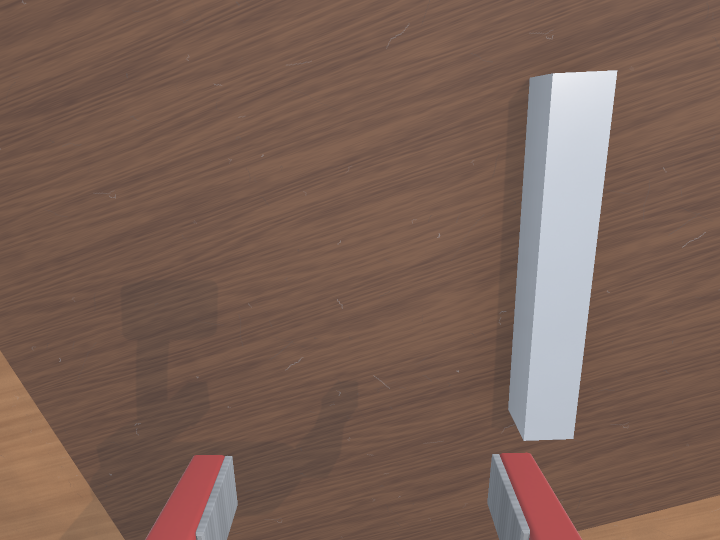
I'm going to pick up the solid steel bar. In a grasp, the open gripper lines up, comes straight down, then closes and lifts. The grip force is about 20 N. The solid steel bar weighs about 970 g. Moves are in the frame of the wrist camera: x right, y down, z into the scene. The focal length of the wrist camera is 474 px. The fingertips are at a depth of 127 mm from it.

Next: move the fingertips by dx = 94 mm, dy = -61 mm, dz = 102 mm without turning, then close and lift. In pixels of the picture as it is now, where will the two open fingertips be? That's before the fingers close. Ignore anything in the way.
[485, 260] and [626, 259]

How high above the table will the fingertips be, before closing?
14 mm

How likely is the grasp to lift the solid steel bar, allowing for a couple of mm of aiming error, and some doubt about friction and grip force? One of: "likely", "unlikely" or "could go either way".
likely
